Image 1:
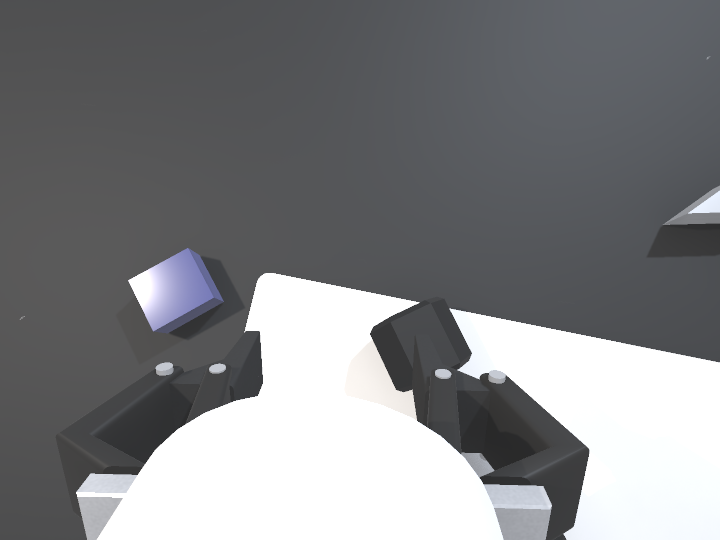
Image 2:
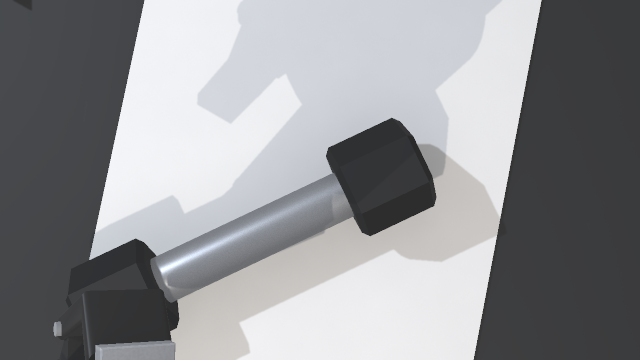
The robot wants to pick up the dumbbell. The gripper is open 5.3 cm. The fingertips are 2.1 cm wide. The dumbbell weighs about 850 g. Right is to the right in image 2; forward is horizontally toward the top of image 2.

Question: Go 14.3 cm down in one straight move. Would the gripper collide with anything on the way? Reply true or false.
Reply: true
